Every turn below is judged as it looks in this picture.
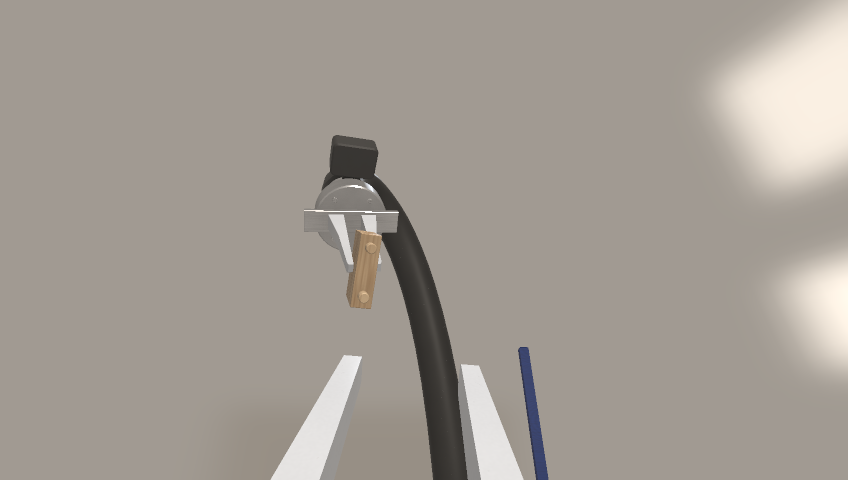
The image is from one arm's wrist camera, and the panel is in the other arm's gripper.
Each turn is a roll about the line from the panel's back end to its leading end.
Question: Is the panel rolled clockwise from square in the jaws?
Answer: Yes
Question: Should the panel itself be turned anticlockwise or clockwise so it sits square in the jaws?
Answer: Anticlockwise
